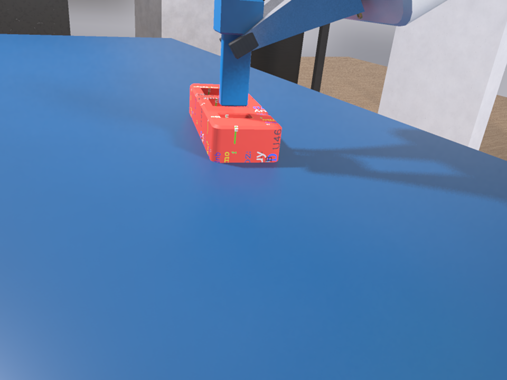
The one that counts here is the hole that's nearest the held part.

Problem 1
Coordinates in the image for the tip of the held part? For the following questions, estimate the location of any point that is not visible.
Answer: (233, 105)
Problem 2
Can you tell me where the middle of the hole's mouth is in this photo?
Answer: (235, 115)
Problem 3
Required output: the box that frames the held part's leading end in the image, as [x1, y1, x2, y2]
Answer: [220, 103, 246, 106]
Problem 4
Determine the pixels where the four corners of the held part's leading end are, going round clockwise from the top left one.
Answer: (220, 103), (244, 104), (246, 106), (221, 106)
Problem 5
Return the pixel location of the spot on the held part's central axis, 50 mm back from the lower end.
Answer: (237, 24)
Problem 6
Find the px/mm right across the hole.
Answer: 1.5
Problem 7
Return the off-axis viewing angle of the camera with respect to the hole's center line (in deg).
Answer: 74.7 deg
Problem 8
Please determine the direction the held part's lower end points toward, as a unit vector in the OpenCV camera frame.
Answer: [-0.07, 0.91, 0.40]
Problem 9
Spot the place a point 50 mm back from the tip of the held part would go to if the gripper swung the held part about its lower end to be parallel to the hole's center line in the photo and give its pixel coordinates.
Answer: (238, 24)
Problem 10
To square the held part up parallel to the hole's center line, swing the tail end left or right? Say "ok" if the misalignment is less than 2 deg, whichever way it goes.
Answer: ok
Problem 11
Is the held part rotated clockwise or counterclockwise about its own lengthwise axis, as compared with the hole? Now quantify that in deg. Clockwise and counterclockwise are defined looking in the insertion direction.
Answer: clockwise, 0.7 deg
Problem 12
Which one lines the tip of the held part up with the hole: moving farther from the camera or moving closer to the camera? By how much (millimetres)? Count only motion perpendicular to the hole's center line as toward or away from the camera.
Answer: Unclear from this view: somewhere between 10.0 mm closer and 1.0 mm farther. I'd look again from closer, or from another side.
